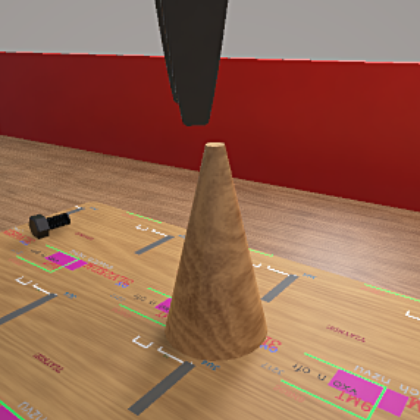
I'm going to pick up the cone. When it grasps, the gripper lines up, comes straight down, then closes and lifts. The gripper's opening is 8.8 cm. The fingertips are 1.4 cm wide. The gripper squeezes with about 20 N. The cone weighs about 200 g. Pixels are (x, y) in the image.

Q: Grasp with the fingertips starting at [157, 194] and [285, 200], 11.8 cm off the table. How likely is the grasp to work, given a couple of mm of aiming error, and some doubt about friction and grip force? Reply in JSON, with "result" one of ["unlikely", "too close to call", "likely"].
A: {"result": "too close to call"}
